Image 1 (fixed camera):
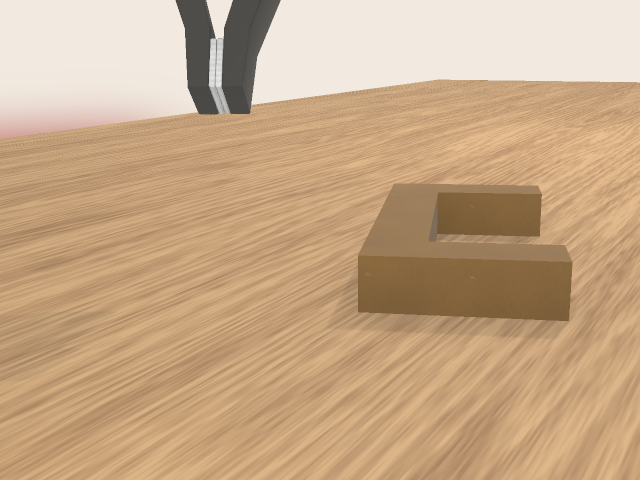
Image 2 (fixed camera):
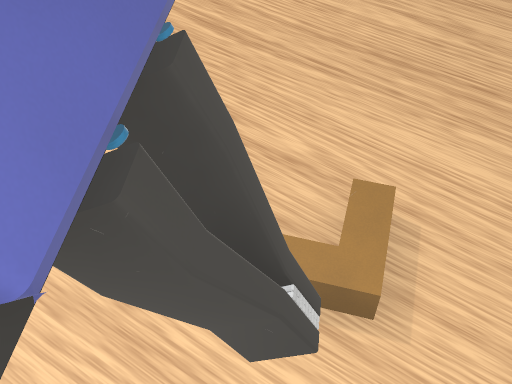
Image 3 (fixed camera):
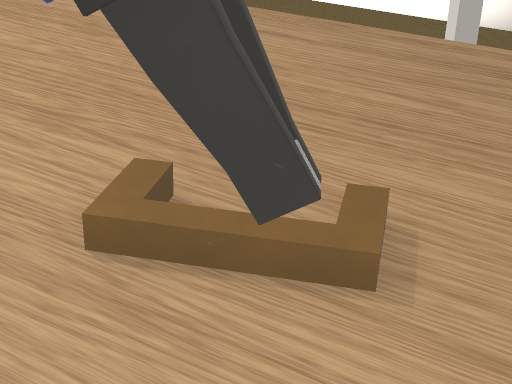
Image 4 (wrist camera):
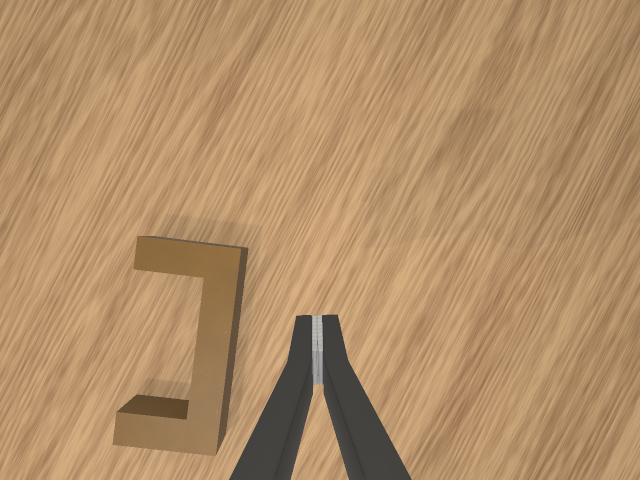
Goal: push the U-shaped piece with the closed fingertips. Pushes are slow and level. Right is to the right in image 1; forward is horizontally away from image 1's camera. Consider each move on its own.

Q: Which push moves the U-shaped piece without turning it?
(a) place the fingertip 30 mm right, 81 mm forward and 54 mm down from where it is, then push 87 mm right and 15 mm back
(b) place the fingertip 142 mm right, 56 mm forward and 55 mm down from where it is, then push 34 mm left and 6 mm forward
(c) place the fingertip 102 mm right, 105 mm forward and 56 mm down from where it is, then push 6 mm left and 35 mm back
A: (c)
